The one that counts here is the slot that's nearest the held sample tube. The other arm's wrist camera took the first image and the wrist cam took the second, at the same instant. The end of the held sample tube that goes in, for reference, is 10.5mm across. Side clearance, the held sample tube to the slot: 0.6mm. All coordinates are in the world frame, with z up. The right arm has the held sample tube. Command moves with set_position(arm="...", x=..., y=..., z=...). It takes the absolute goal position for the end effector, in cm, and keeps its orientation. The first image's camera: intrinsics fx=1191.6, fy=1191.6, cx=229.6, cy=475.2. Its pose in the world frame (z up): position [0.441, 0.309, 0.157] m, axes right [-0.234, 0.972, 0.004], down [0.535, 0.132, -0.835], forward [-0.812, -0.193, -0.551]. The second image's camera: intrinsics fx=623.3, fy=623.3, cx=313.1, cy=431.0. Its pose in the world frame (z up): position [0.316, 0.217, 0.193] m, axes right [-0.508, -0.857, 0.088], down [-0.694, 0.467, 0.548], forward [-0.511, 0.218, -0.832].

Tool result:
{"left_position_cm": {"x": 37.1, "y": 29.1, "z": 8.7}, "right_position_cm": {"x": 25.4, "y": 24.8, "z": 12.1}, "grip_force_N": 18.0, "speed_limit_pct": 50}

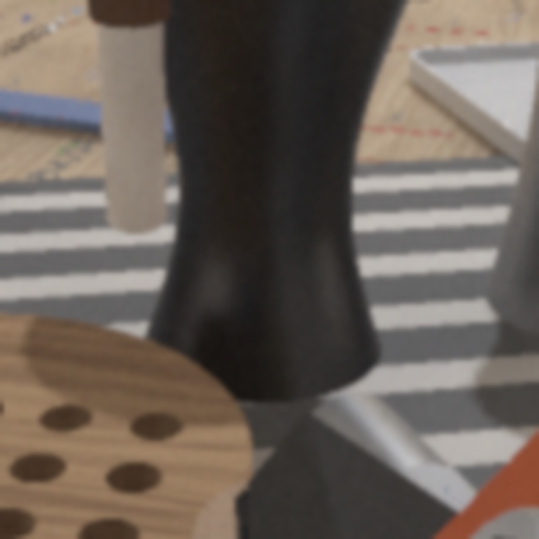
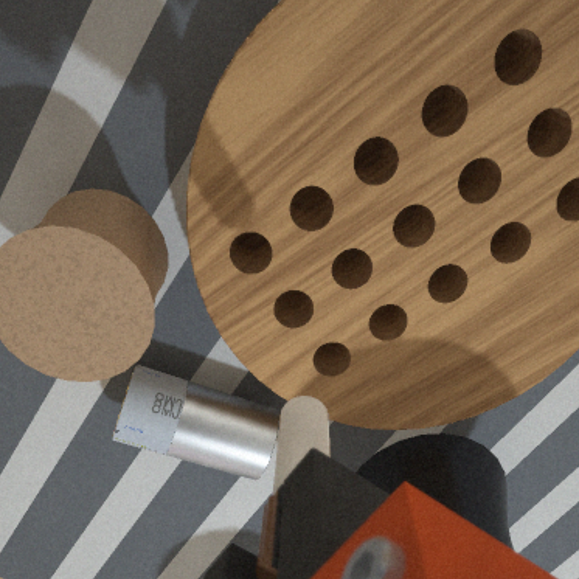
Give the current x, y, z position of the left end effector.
{"x": 37.1, "y": 29.1, "z": 8.7}

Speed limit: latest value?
50%
